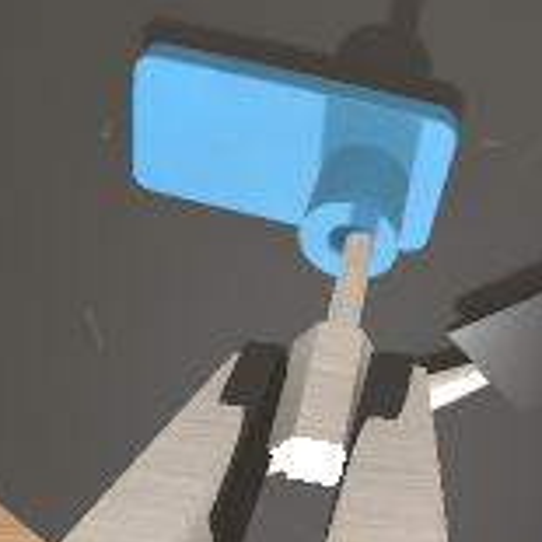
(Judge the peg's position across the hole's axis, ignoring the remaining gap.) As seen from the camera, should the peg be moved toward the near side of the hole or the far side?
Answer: far
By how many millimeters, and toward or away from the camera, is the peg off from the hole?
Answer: 1 mm toward the camera.
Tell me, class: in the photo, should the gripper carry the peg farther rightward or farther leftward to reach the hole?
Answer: It should carry it farther leftward.
